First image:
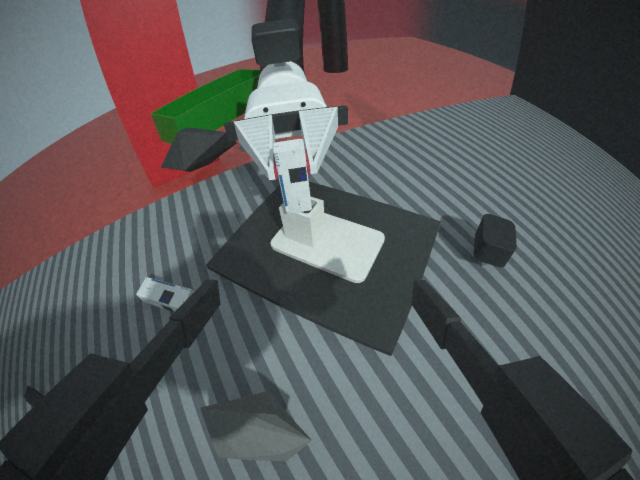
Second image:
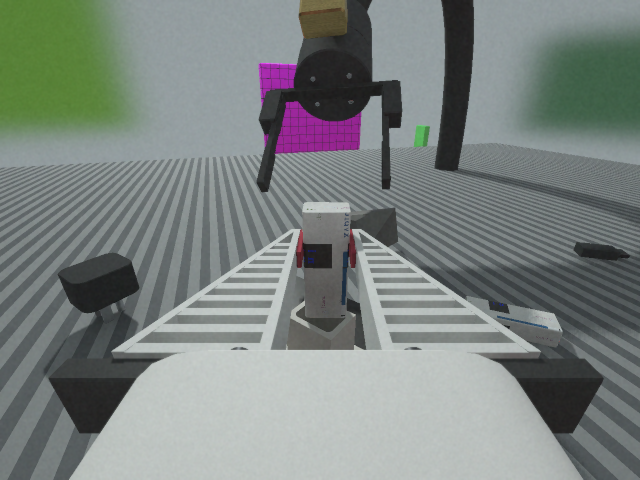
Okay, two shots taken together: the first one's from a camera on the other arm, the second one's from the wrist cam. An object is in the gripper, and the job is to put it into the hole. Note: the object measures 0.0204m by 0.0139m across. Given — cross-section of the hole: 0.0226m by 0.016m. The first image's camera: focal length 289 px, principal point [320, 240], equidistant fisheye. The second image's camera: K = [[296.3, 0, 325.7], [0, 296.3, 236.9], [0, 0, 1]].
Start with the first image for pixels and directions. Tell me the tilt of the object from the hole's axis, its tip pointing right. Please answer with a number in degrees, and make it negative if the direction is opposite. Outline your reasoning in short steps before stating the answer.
Tip at [298, 206]
50 mm back along its center line: [289, 151]
If it were straight, that would be at [289, 151]
The difference has a component of 0.0 px right
At about 1.49 px/mm, that's 0.0 / 1.49 = 0.0 mm
Its back end leans asin(0.0 / 50) = 0° that way
Answer: 0

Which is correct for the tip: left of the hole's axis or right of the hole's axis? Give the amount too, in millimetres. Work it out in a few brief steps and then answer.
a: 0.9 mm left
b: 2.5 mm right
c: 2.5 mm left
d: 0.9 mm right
Tip at [298, 206], hole at [301, 204]
Gap along the axis ≈ 1.2 mm
Pushed straight in, it lands at [298, 207]
Its miss has a component of 3.2 px left
Scale that way ≈ 1.26 px/mm
Offset = 3.2 / 1.26 = 2.5 mm
Answer: c

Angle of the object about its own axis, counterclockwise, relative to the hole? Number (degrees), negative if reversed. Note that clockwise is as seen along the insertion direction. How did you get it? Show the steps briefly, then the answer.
Across its tip, its midline runs from [285, 208] to [311, 204]
Matched to the hole, that would run from [287, 202] to [309, 209]
So it's rolled about 37° counterclockwise
Answer: +37

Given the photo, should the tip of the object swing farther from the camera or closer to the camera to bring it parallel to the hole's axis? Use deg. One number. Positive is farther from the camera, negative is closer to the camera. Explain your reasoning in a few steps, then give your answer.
Tip at [298, 206]
50 mm back along its center line: [289, 151]
If it were straight, that would be at [289, 151]
The difference has a component of 0.0 px farther from the camera
At about 0.74 px/mm, that's 0.0 / 0.74 = 0.0 mm
Its back end leans asin(0.0 / 50) = 0° that way
Answer: 0

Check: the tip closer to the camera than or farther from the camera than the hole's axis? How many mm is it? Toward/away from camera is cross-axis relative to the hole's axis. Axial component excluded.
3.3 mm closer

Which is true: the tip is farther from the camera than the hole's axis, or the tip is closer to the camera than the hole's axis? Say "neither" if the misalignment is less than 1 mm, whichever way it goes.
Closer

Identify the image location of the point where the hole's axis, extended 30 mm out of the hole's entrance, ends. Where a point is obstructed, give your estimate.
[296, 173]

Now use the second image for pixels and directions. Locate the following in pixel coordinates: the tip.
[325, 308]

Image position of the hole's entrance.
[320, 315]

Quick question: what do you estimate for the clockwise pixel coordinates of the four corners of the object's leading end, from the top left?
[306, 300], [344, 300], [346, 318], [304, 317]

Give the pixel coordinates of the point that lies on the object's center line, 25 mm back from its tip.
[326, 266]

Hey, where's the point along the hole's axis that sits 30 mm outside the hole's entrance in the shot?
[320, 263]

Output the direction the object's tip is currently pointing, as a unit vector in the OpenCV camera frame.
[-0.01, 0.91, 0.42]

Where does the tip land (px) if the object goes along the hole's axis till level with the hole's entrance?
[325, 310]

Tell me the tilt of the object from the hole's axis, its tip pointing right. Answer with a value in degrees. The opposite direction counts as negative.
0
